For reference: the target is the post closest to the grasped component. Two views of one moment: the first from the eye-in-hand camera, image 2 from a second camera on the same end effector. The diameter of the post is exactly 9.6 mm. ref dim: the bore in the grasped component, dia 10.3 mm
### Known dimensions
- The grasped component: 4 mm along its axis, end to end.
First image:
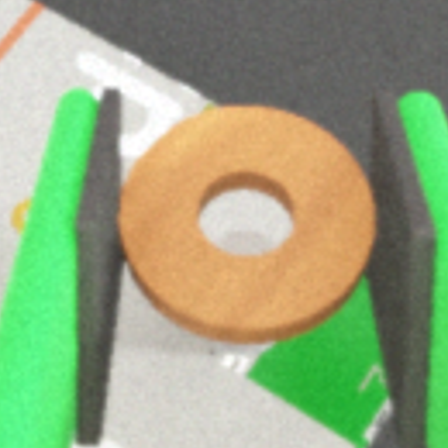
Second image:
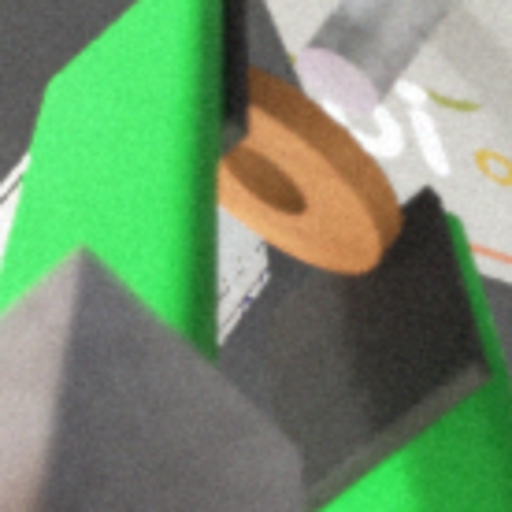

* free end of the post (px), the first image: (244, 268)
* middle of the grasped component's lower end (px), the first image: (245, 231)
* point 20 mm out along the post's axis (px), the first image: (248, 186)
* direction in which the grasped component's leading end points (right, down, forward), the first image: [0.05, 0.57, 0.82]
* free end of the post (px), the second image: (337, 81)
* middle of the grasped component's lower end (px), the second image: (287, 149)
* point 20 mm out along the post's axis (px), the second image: (227, 227)
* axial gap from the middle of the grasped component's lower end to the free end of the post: 9.4 mm
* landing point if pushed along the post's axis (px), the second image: (337, 82)
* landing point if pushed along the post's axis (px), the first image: (243, 268)
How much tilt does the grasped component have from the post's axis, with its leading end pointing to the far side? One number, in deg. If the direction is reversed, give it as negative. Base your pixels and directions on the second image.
-3
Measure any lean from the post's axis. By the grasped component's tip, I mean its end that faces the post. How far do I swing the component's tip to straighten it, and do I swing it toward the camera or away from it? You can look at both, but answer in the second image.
3°, away from the camera
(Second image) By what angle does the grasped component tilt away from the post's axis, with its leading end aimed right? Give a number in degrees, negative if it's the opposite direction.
1
